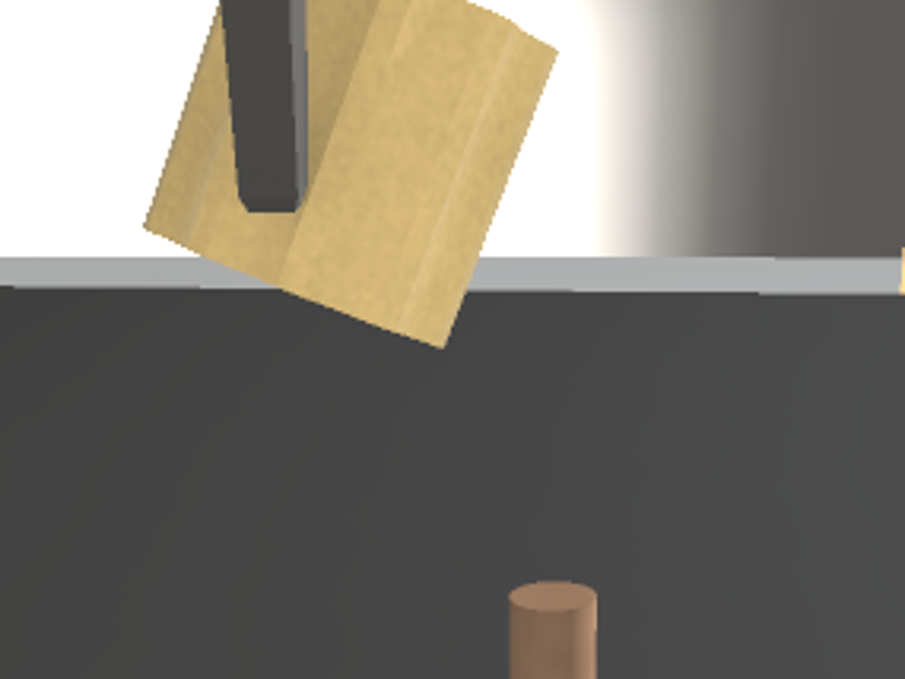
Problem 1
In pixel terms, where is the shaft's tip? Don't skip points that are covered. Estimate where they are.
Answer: (553, 596)
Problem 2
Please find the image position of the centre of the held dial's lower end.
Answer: (294, 287)
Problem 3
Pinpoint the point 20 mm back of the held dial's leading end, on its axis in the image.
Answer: (393, 16)
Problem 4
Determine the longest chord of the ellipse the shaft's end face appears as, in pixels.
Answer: 87 px
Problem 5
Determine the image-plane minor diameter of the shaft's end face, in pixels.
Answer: 29 px
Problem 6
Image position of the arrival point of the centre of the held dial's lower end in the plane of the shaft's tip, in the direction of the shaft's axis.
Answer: (307, 551)
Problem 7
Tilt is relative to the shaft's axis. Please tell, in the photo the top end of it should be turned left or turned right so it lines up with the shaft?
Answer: left
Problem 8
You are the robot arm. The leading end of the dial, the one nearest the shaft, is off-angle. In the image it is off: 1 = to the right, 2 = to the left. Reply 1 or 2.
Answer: 2
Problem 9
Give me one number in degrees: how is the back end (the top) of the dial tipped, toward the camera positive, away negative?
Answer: -10.5°
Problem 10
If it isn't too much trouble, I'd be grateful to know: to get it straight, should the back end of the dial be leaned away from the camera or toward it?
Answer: Toward
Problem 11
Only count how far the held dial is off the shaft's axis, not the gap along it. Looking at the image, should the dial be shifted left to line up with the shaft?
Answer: No
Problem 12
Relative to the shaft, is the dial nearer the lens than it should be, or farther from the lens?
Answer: Farther
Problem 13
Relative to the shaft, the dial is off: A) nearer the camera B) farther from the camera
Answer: B
